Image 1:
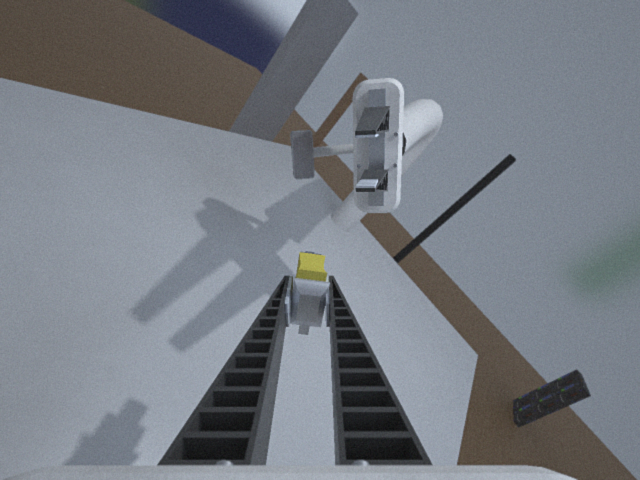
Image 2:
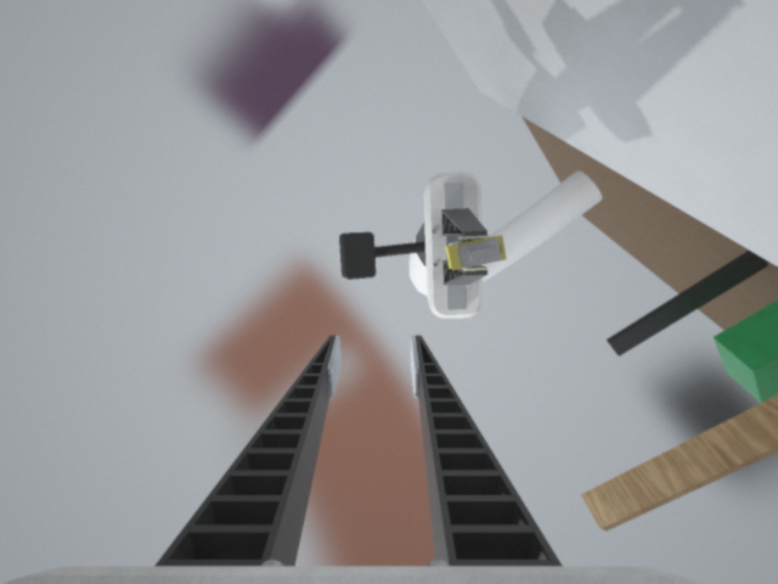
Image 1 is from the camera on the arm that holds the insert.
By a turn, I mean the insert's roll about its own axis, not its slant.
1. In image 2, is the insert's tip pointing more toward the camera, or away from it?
toward
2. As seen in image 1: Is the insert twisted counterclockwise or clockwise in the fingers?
clockwise
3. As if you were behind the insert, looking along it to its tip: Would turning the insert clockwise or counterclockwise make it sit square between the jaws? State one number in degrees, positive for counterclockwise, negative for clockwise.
9
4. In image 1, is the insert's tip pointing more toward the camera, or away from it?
away
